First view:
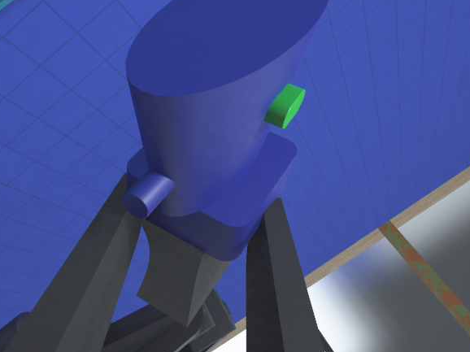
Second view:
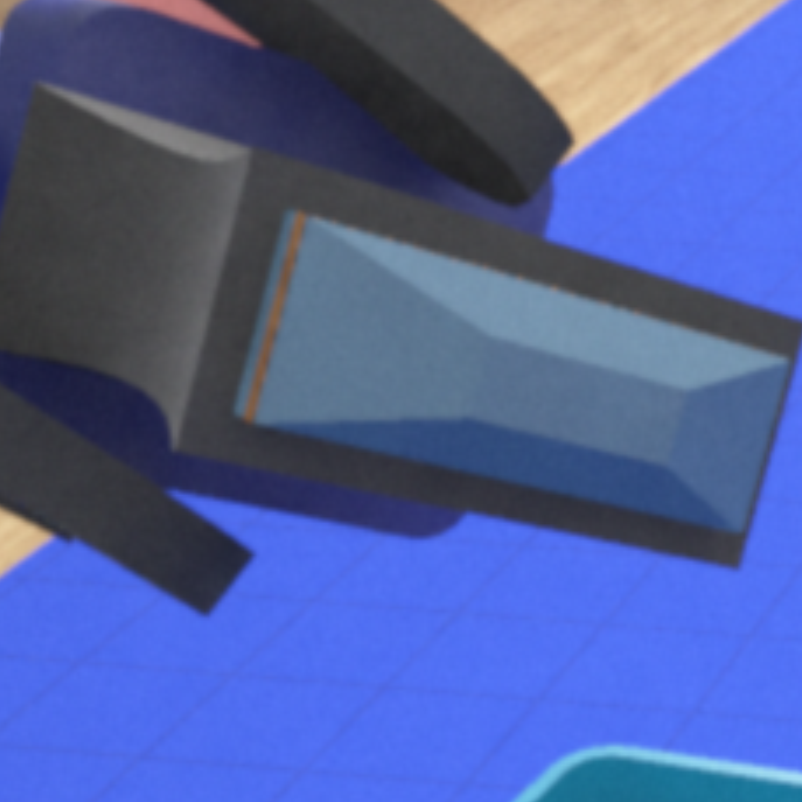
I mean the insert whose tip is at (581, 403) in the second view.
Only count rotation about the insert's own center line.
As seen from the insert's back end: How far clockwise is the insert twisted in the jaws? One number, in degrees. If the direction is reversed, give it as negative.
23
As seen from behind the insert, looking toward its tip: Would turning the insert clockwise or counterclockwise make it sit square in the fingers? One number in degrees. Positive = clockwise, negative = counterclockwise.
-23
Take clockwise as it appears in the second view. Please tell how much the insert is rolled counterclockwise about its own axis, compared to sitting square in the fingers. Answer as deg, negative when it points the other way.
23
